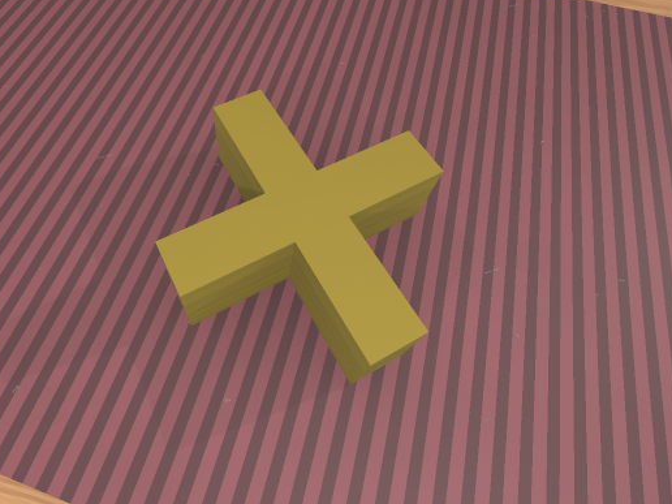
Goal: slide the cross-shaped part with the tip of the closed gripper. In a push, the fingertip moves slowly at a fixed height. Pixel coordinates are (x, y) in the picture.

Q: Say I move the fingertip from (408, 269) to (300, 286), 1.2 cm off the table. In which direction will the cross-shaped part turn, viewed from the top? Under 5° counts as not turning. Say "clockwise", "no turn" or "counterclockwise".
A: clockwise

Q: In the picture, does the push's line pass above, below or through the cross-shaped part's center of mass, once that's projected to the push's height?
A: Below it

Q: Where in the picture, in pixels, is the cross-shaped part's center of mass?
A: (302, 226)

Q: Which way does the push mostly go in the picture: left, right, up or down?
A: left
